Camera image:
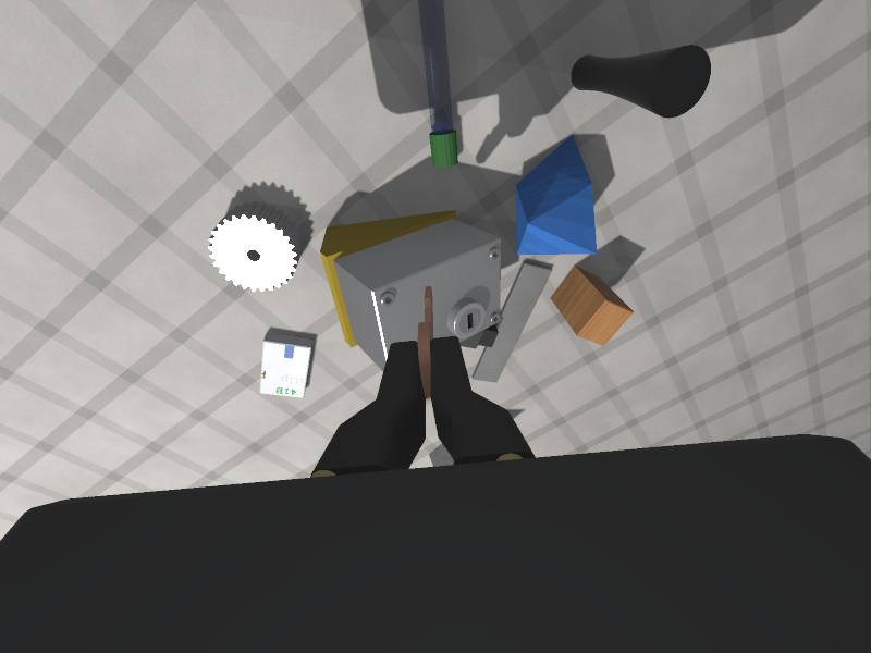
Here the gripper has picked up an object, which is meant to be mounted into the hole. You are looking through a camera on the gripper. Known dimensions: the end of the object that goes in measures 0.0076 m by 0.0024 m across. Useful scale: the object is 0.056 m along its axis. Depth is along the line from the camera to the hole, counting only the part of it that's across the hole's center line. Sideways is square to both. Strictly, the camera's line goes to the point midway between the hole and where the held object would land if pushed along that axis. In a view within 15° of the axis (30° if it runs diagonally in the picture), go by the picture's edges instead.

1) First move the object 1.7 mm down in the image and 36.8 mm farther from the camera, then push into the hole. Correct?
Not yet. Swing the object's rear end 25 deg up in the image and 24 deg farther from the camera, pivoting on its tip. Then make that move, and slide it straight in.
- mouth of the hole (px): (470, 320)
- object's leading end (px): (428, 288)
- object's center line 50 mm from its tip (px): (428, 372)
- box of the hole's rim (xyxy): [467, 312, 473, 329]
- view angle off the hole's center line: 50 deg
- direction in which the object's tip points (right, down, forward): [-0.01, -0.58, 0.81]
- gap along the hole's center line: 3.5 mm
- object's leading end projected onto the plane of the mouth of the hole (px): (423, 285)
